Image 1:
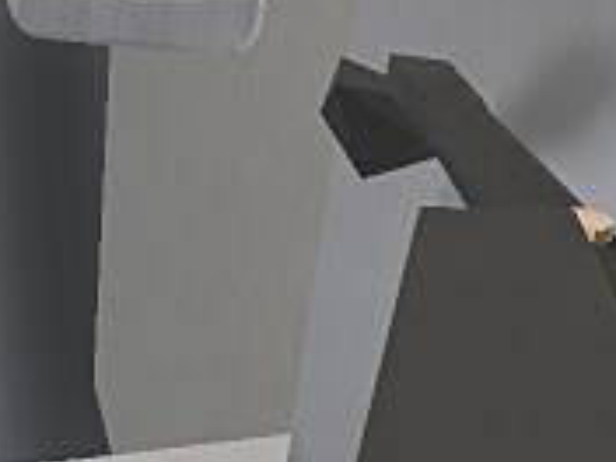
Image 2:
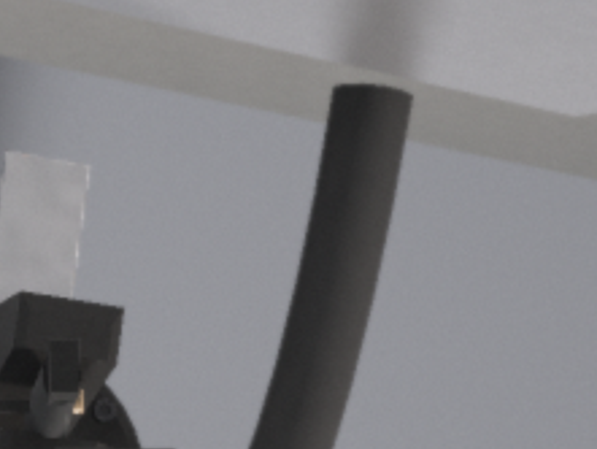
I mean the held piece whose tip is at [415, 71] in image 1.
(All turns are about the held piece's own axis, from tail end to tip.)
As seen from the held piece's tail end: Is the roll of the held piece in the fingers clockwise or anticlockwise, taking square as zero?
clockwise

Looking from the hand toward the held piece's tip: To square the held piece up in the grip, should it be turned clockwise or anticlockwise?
anticlockwise
